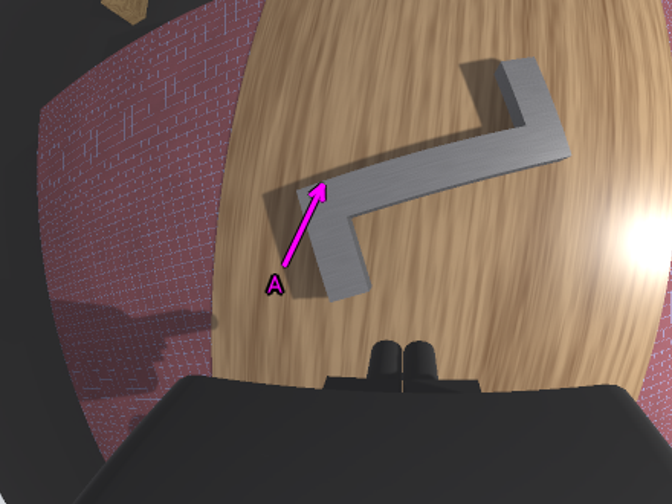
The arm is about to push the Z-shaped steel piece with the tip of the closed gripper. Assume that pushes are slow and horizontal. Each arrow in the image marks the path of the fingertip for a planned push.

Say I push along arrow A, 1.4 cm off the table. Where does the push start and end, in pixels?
From (284, 264) to (322, 186)

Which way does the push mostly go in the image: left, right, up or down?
up

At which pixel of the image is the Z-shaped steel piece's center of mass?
(438, 170)

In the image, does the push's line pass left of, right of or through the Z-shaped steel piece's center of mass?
Left of it

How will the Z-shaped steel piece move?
It slides, and turns clockwise by about 10° (seen from above).
